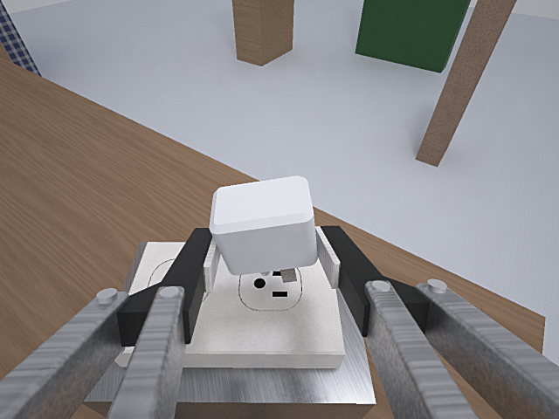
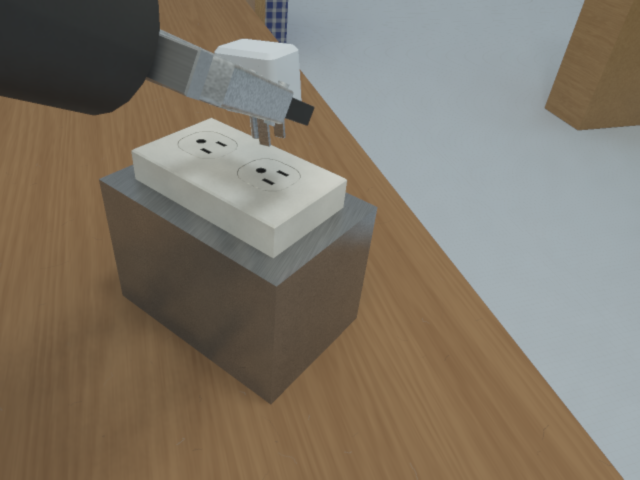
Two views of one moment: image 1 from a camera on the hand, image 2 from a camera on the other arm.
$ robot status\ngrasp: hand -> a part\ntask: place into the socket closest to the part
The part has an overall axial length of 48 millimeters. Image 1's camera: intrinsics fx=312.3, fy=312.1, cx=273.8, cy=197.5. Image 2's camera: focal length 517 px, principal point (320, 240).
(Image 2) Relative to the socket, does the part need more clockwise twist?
Yes.
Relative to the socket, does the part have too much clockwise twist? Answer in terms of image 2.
No.
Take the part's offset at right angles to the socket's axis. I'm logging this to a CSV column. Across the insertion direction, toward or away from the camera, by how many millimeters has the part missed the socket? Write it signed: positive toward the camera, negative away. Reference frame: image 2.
9.2
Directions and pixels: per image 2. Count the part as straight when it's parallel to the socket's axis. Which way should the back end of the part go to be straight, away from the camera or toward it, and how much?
Toward the camera, 5 degrees.
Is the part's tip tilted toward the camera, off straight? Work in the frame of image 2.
Yes.
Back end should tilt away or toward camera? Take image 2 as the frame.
toward
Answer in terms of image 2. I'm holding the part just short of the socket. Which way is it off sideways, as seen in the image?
Left.
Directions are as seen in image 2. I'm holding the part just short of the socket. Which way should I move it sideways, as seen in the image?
Right.
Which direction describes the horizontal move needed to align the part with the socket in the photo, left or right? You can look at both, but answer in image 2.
Right
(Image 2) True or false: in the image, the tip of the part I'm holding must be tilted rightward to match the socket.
False
